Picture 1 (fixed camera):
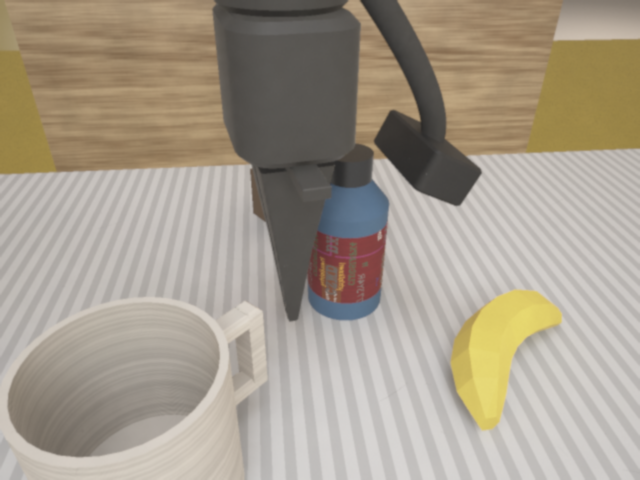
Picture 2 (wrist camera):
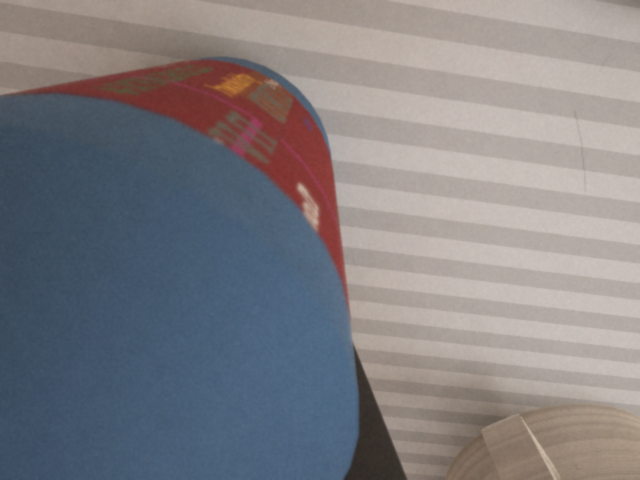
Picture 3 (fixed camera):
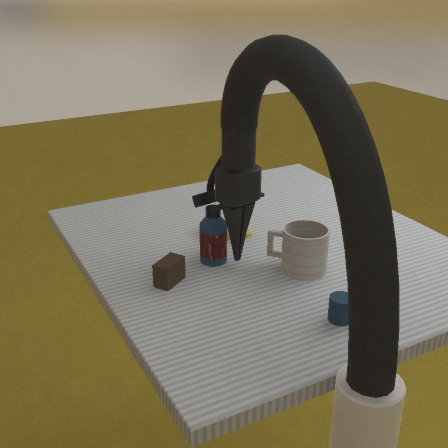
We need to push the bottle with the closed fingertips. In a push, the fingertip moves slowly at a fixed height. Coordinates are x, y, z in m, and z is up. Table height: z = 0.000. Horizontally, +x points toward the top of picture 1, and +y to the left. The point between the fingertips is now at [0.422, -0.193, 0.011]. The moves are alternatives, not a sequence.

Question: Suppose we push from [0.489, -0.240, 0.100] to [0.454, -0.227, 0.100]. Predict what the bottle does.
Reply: It starts to tip over.

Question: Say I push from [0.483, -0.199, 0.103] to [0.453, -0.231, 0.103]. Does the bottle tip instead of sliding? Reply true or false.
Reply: true
